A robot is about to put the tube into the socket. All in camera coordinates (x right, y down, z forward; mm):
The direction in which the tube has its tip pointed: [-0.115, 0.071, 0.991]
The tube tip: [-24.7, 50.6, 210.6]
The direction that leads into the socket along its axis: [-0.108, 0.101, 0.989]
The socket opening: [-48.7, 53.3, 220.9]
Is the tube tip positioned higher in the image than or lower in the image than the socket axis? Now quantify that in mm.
Higher, 2 mm
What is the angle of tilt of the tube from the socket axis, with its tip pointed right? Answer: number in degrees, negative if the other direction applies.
0
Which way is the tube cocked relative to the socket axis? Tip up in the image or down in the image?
Up
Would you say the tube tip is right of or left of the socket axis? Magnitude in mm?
Right, 23 mm
